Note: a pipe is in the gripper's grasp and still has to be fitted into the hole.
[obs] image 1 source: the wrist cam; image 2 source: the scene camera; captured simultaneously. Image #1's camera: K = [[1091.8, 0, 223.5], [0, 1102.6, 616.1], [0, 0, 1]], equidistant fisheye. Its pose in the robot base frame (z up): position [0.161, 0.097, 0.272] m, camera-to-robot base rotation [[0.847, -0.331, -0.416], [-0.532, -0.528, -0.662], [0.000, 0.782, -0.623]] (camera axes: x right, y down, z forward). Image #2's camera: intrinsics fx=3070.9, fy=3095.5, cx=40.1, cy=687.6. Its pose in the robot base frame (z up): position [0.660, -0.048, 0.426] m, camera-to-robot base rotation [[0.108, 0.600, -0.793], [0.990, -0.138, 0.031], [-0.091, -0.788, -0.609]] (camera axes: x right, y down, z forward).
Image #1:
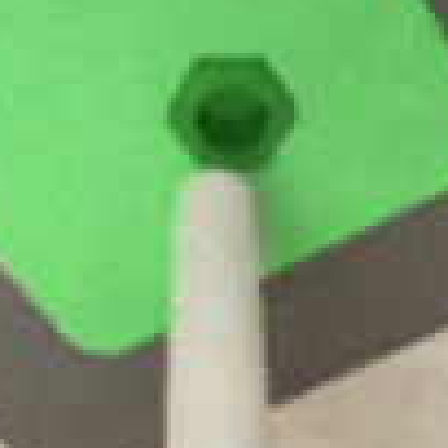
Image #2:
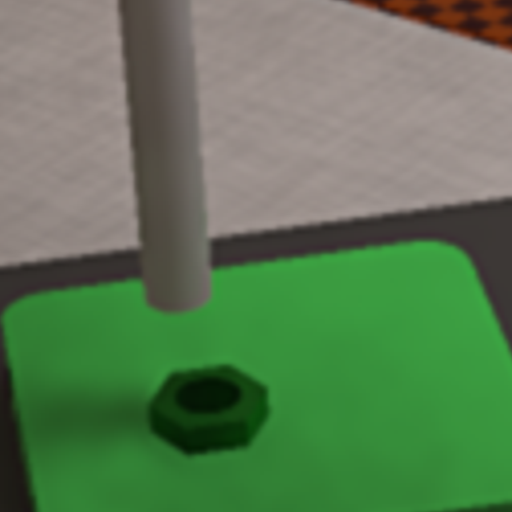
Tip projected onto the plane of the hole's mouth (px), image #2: (184, 382)

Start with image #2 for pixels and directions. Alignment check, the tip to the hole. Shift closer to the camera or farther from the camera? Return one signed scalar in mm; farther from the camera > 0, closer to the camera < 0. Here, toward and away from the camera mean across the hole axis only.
-6

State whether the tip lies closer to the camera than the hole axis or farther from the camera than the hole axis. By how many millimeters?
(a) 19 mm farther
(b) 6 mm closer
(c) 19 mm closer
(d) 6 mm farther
d
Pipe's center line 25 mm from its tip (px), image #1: (215, 280)
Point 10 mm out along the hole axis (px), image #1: (231, 143)

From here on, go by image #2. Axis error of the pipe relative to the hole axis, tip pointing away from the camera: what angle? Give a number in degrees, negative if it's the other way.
1

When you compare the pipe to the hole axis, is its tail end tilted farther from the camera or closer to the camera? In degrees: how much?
1° closer
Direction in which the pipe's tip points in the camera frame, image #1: [-0.02, -0.78, 0.62]
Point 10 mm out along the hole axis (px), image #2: (205, 355)
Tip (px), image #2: (178, 295)
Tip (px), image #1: (214, 204)

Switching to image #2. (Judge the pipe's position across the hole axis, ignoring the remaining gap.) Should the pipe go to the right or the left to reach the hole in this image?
The right

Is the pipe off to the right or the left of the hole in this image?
The left
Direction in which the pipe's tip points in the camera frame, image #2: [0.10, 0.78, 0.62]
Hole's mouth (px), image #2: (207, 395)

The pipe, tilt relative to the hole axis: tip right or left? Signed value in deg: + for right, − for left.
0

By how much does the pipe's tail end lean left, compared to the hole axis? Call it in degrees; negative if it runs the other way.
0
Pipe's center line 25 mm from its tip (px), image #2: (169, 189)
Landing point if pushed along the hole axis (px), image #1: (214, 151)
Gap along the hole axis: 21 mm
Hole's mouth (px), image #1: (231, 120)

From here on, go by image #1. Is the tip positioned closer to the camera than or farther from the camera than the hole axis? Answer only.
Farther

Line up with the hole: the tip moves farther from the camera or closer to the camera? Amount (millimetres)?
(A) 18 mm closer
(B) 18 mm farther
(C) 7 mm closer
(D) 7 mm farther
C
